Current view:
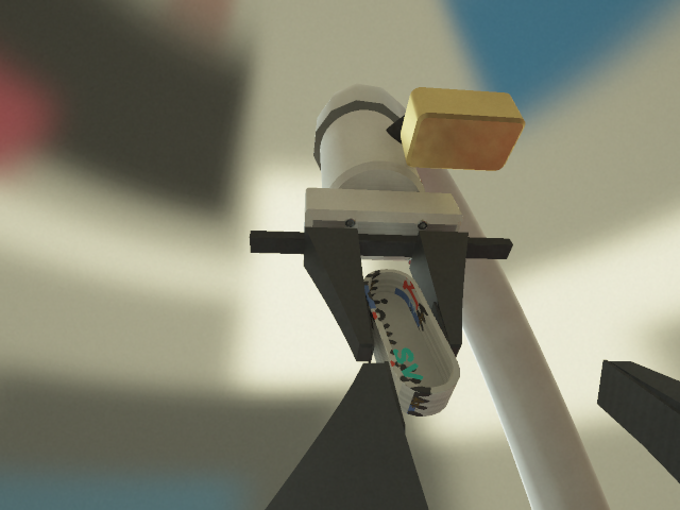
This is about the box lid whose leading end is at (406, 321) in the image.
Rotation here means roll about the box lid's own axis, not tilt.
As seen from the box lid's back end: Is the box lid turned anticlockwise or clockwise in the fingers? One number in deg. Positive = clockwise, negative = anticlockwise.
9
